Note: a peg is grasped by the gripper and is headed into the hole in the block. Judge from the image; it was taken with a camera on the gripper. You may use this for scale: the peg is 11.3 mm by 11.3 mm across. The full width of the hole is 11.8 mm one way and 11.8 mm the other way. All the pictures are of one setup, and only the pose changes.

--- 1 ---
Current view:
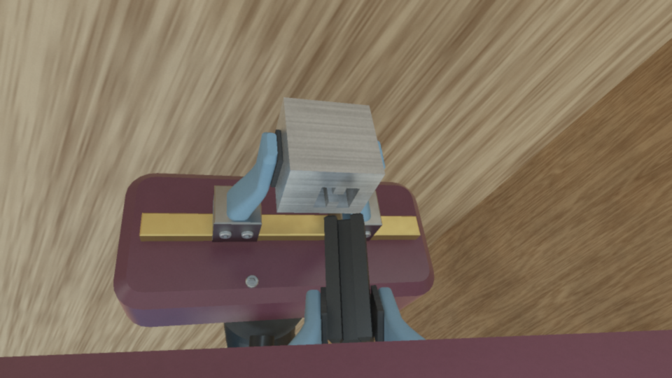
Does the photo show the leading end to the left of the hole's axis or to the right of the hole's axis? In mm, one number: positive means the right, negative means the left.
1.7
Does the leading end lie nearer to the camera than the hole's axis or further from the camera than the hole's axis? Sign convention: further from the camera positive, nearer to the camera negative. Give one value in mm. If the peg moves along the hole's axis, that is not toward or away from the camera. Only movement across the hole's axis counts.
1.2
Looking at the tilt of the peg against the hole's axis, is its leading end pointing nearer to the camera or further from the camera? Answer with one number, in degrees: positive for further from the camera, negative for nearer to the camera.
-4
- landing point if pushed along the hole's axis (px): (341, 199)
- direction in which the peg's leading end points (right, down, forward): [-0.04, -0.89, 0.46]

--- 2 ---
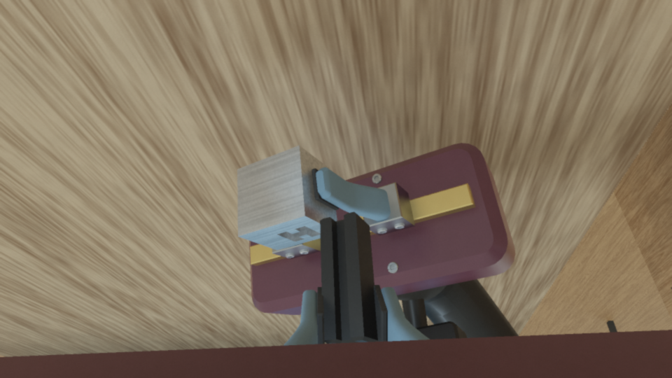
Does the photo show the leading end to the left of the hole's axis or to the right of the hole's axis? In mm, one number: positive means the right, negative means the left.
15.3
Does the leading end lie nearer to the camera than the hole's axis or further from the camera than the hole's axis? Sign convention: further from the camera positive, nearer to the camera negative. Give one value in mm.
-26.4
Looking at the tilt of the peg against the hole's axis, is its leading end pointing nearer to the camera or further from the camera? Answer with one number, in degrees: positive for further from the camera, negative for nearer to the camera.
2
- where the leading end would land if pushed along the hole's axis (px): (342, 201)
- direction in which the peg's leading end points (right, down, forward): [-0.04, -0.89, 0.46]

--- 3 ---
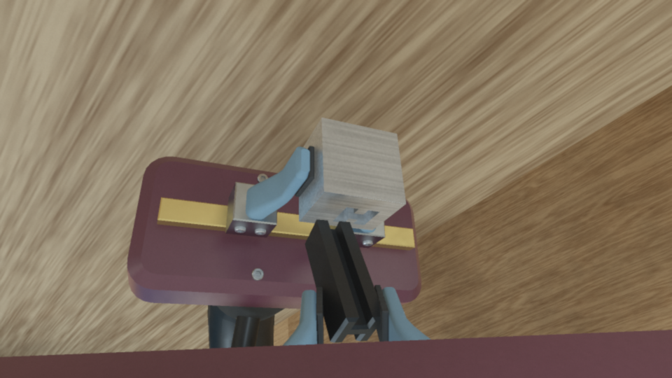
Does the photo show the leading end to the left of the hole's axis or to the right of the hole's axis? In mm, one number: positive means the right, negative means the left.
-9.7
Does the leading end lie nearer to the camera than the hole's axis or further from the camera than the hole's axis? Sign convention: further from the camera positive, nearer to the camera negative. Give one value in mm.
-4.5
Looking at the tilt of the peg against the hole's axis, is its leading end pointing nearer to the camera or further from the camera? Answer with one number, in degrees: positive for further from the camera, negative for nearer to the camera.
18
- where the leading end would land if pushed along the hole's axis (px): (325, 212)
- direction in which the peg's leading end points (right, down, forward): [-0.25, -0.67, 0.70]

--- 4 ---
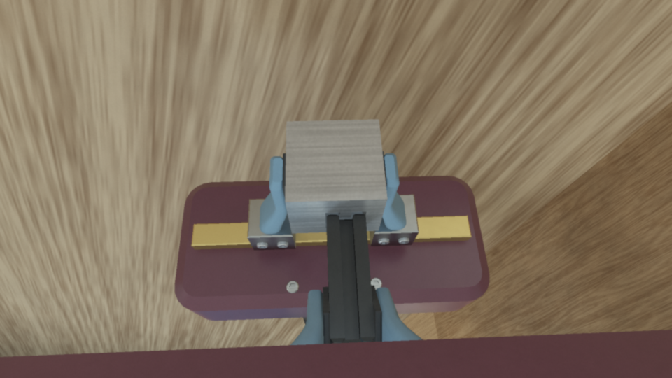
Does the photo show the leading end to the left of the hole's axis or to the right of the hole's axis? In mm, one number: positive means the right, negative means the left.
0.0
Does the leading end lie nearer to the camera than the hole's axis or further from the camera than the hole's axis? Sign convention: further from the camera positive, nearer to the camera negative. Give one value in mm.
0.0
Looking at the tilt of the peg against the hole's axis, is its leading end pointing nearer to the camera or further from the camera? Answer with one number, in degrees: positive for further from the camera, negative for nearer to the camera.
0
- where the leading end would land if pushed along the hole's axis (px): (345, 220)
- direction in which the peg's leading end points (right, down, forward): [-0.04, -0.89, 0.46]

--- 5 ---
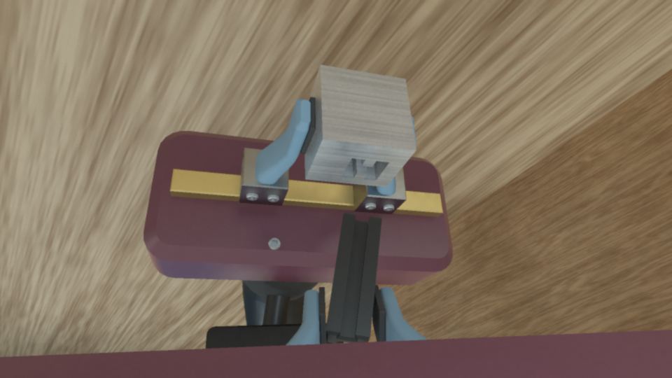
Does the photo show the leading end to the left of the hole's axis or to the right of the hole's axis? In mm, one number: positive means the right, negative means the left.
-2.1
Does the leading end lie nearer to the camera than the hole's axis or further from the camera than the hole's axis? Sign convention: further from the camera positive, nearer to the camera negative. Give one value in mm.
5.2
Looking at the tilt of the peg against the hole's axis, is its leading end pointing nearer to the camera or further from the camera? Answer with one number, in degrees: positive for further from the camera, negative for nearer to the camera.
5
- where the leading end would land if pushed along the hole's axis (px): (358, 178)
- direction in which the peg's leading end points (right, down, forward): [0.14, -0.84, 0.52]

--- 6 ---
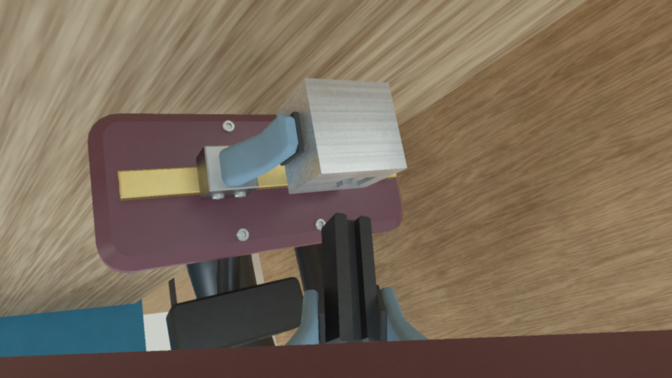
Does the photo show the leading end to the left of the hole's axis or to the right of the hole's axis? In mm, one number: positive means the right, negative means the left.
-3.8
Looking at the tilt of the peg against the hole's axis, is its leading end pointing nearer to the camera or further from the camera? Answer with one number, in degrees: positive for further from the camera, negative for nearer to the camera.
18
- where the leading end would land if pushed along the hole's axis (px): (338, 184)
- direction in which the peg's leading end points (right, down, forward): [-0.04, -0.89, 0.46]

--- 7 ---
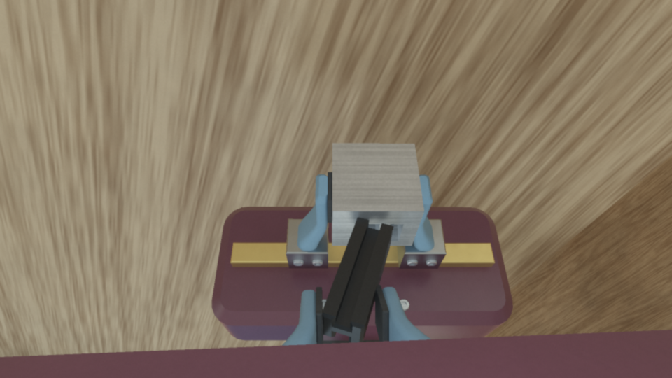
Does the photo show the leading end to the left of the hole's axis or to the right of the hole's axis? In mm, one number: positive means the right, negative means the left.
-2.7
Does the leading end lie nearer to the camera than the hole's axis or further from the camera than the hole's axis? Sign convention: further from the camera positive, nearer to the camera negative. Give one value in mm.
-6.2
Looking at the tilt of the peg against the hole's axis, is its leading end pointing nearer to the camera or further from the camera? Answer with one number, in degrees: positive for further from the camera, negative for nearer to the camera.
13
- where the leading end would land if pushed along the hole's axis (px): (374, 224)
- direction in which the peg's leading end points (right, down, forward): [0.30, -0.67, 0.67]

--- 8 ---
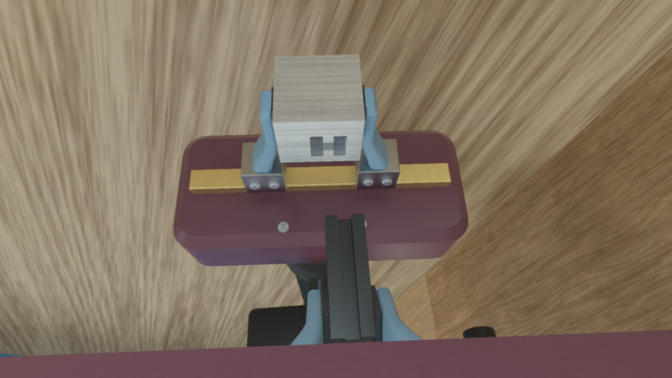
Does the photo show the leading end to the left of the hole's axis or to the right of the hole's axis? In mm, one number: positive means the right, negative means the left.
3.8
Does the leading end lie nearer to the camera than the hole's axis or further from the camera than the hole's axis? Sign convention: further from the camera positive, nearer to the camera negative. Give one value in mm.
0.1
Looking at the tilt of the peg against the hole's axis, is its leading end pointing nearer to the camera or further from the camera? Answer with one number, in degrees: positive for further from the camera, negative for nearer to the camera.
0
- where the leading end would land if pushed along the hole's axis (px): (339, 146)
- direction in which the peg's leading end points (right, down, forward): [-0.06, -0.89, 0.46]
